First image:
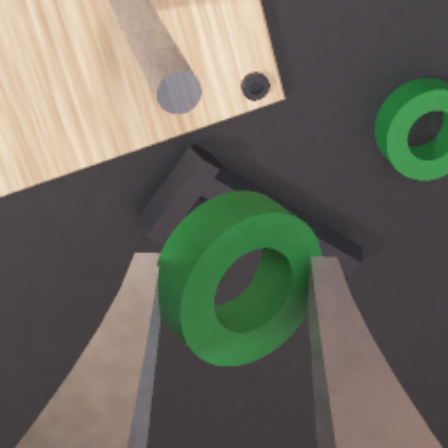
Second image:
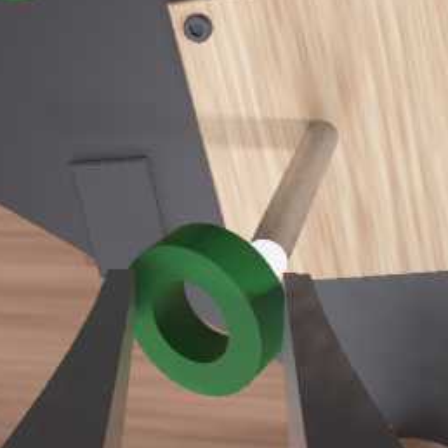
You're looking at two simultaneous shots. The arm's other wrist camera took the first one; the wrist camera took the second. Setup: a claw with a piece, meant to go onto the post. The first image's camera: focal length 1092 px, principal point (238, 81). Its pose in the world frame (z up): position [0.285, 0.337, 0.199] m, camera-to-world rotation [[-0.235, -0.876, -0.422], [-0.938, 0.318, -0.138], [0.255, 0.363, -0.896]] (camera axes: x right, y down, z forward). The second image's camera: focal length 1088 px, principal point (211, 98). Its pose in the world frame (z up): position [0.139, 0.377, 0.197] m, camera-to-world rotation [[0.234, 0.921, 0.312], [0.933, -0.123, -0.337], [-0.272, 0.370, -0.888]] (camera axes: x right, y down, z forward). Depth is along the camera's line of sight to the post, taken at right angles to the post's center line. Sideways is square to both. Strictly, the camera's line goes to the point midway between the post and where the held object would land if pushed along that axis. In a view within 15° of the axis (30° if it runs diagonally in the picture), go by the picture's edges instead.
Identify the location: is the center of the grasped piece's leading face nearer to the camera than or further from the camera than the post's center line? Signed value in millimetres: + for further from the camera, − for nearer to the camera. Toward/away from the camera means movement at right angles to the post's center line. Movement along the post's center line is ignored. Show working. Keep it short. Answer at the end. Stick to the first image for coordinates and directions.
The first image: leading end at (223, 265), post at (179, 93)
The second image: leading end at (220, 295), post at (265, 259)
Let g be the gap along the axis, d the offset away from the first image's camera, and s the offset to the right in the first image
s ≈ -5.3 mm
In the first image it looks 22.0 mm out along the axis: 0.43 g + 0.9 d + 0.03 s = 22.0
In the second image it looks 6.7 mm out along the axis: 0.55 g - 0.61 d + 0.57 s = 6.7
Solving: g = 29.4 mm, d = 10.6 mm
Final answer: +10.6

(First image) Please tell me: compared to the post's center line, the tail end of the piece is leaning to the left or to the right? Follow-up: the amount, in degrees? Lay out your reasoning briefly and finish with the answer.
Leading end at (223, 265)
10 mm back along its center line: (267, 301)
If it were straight, that would be at (243, 308)
The difference has a component of 23.5 px to the right
At about 8.33 px/mm, that's 23.5 / 8.33 = 2.8 mm
Its tail end leans asin(2.8 / 10) = 16° that way, so its leading end points to the left
Final answer: 16° right
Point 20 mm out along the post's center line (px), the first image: (210, 149)
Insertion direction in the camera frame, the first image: [-0.26, -0.36, 0.90]
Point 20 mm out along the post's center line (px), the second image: (233, 329)
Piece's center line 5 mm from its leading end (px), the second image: (198, 314)
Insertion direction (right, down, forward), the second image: [0.27, -0.37, 0.89]
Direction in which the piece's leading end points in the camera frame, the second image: [0.55, -0.33, 0.77]
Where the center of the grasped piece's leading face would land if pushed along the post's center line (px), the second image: (271, 193)
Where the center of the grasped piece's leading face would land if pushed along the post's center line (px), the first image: (176, 165)
